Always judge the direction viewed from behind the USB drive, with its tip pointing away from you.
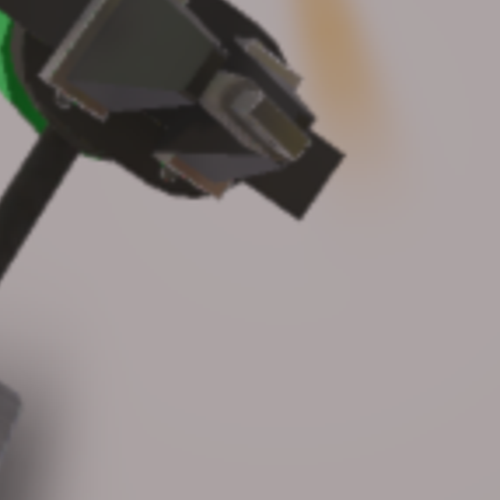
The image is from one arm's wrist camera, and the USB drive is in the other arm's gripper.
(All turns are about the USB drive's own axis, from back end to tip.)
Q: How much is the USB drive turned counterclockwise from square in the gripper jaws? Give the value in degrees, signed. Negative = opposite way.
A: +8
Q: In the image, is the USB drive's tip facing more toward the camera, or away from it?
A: toward
